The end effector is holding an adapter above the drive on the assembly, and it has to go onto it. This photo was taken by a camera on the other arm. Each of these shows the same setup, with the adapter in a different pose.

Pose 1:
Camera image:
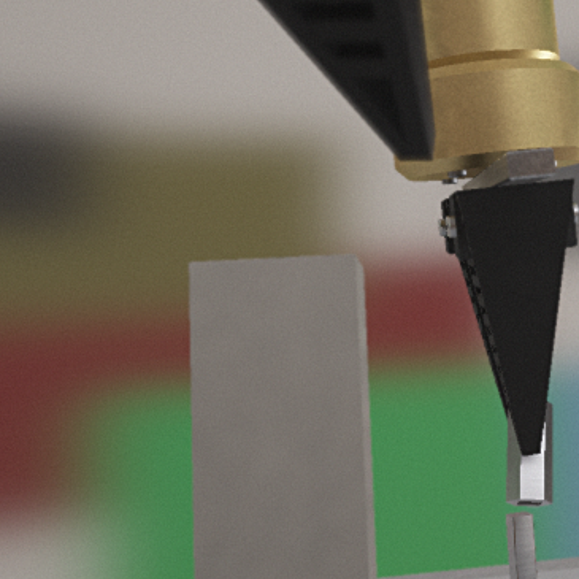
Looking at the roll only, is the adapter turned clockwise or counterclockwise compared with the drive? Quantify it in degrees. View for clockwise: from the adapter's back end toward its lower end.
13.2° clockwise
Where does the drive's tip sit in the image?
(519, 514)
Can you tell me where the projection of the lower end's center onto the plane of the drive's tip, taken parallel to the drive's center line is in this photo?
(530, 519)

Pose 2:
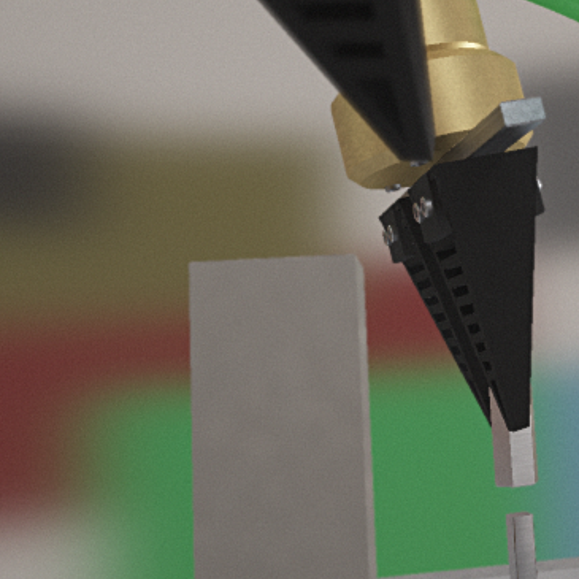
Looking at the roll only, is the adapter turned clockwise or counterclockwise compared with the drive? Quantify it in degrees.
0.0°
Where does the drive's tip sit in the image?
(519, 514)
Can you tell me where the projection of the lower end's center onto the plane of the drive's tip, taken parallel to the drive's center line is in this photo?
(519, 514)

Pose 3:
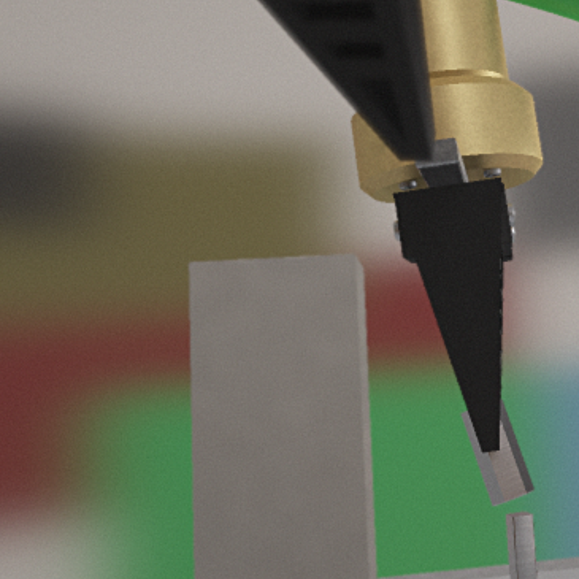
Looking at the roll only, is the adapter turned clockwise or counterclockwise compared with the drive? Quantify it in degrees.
11.6° clockwise
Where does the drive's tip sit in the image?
(519, 514)
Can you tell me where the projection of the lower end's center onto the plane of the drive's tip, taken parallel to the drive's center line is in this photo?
(514, 512)

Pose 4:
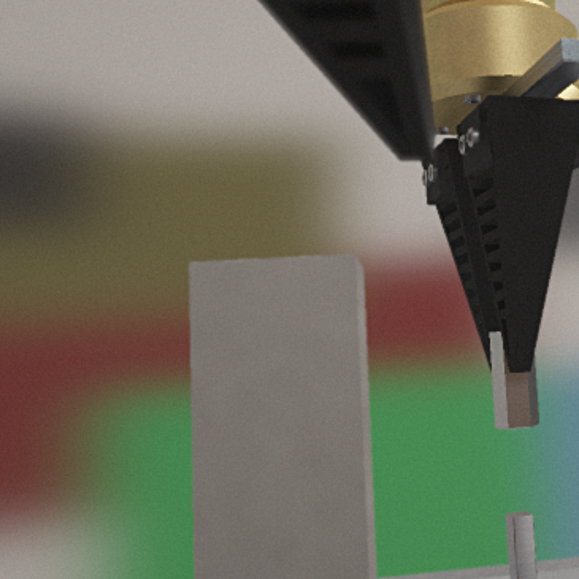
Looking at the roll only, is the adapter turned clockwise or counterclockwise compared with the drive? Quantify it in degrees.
14.5° clockwise
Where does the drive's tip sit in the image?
(519, 514)
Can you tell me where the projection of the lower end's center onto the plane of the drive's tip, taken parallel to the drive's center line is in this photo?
(523, 511)

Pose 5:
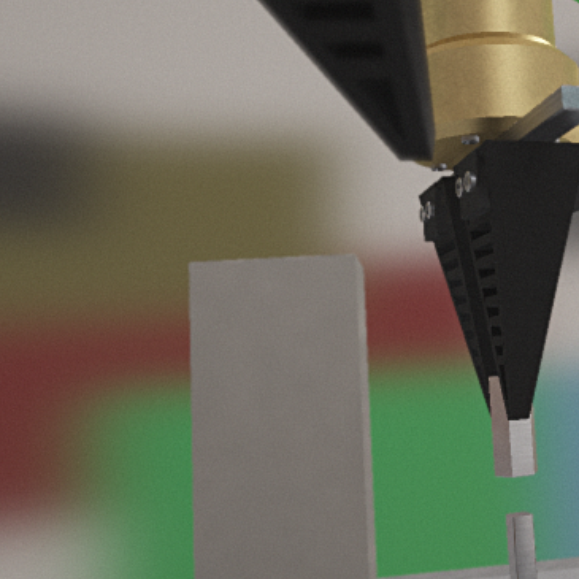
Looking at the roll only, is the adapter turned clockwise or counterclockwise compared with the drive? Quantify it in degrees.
0.0°
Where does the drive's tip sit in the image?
(519, 514)
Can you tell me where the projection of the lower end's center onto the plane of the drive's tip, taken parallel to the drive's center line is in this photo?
(519, 514)

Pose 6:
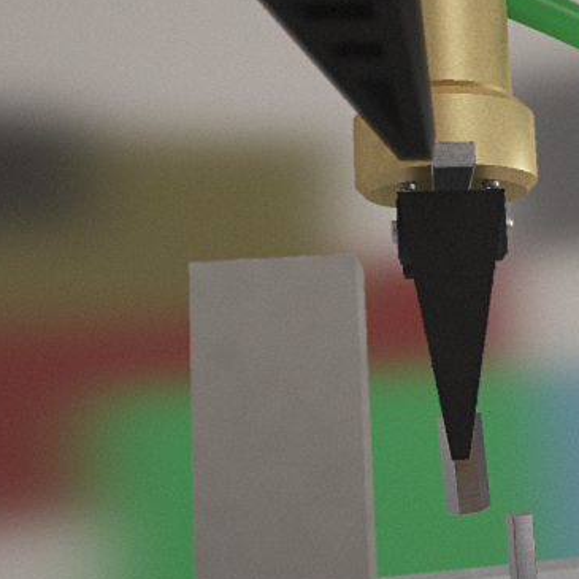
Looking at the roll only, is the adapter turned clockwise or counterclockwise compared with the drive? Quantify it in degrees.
11.1° clockwise
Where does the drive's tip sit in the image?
(519, 514)
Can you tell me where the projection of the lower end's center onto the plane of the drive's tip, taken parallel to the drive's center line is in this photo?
(469, 512)

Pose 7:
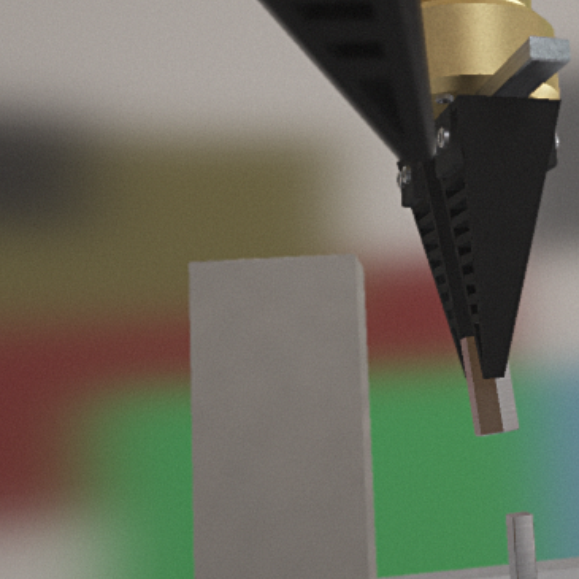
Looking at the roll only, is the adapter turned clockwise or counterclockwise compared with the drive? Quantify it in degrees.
28.4° counterclockwise
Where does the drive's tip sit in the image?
(519, 514)
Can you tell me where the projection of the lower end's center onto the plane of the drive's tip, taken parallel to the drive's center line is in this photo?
(502, 516)

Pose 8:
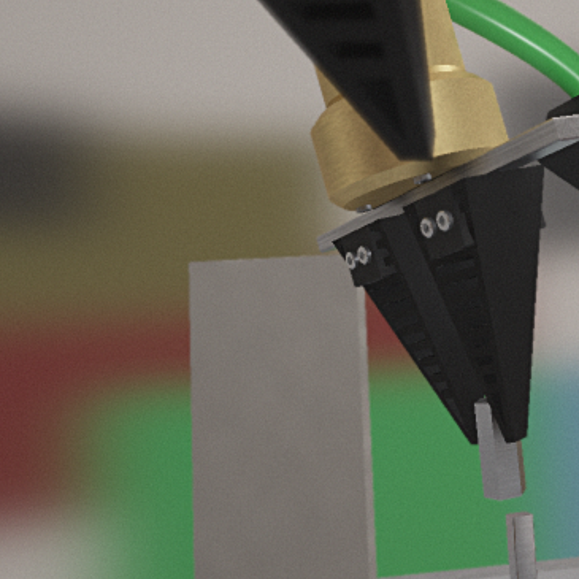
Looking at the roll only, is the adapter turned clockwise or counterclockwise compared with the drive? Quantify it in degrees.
3.5° clockwise
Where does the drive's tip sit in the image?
(519, 514)
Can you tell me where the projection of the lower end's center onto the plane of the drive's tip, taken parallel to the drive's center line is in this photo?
(506, 509)
